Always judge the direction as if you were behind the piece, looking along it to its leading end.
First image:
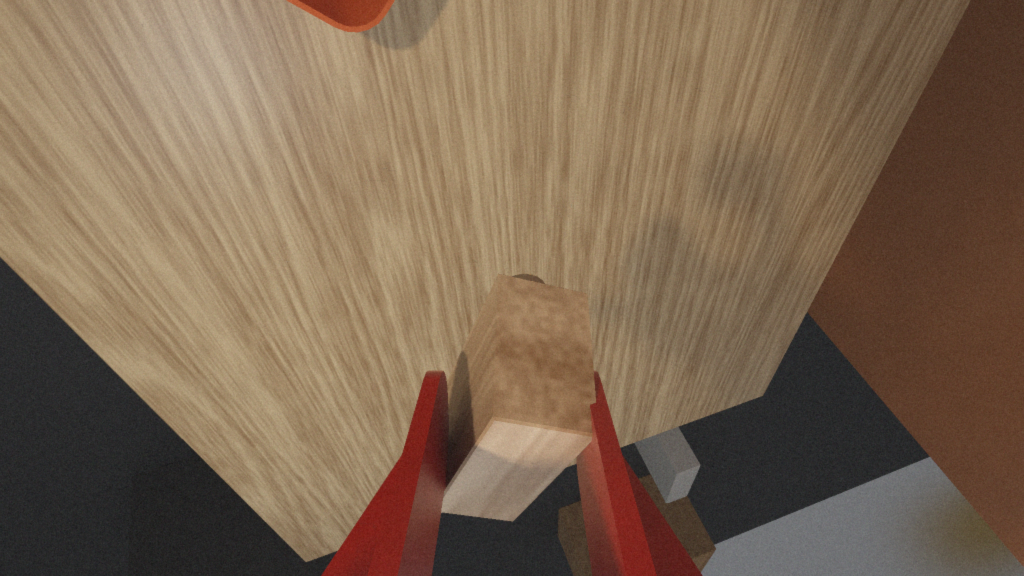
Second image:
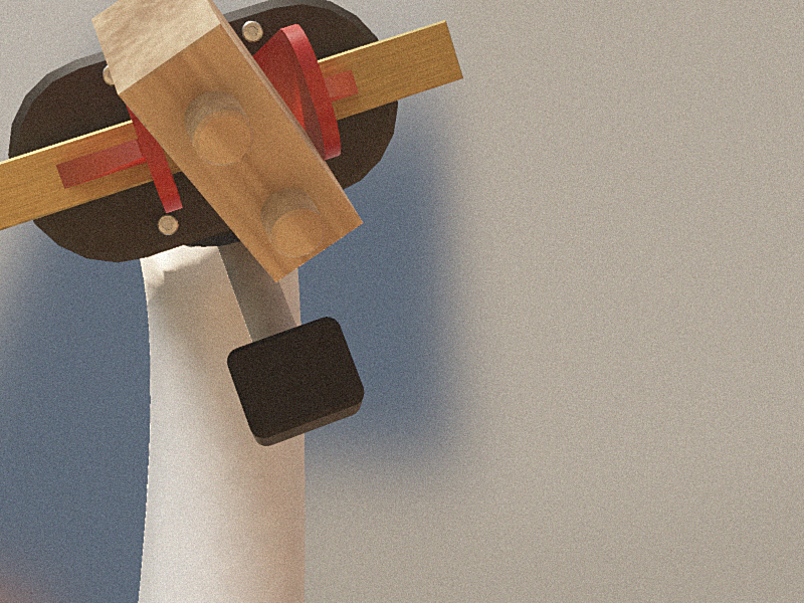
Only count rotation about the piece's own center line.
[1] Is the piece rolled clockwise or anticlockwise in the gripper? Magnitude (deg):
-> 18 degrees clockwise
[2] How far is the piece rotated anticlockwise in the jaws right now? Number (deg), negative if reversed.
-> -18
